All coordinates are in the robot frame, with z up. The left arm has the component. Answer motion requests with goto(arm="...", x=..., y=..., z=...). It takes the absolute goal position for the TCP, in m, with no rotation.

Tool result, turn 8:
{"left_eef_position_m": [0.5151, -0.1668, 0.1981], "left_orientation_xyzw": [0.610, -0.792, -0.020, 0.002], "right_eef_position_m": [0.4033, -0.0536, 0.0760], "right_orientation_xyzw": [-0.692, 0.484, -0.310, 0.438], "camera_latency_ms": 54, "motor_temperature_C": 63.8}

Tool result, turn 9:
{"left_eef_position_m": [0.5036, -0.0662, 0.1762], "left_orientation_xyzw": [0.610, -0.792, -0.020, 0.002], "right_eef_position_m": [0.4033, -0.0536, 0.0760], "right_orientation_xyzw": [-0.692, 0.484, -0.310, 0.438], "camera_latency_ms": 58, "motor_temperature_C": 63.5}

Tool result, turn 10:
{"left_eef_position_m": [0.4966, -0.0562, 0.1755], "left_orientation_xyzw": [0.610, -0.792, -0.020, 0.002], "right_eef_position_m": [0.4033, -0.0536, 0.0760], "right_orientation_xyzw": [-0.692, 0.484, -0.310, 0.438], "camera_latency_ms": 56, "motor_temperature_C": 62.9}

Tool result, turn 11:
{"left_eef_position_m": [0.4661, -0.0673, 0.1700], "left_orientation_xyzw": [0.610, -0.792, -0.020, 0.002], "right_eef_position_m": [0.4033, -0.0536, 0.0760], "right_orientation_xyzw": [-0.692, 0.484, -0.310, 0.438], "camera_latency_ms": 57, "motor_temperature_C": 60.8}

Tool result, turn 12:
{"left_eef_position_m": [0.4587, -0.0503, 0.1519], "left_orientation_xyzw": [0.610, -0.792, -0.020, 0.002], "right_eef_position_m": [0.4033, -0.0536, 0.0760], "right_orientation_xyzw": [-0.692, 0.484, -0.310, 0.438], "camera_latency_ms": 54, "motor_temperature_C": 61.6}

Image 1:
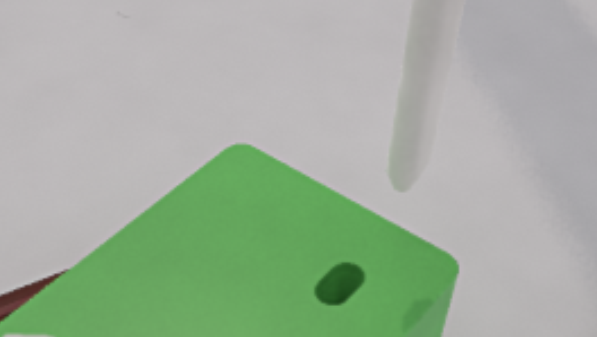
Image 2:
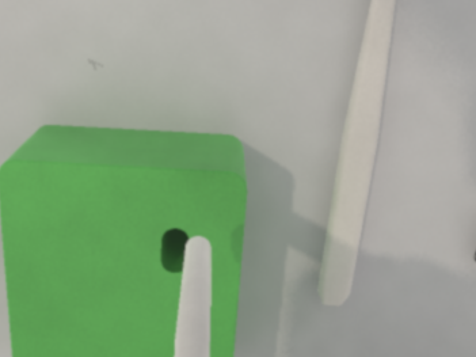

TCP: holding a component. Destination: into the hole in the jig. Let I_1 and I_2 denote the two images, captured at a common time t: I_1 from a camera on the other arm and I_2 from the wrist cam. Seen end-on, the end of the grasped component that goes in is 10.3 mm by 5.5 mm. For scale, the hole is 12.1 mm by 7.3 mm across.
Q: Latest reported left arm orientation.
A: [0.610, -0.792, -0.020, 0.002]
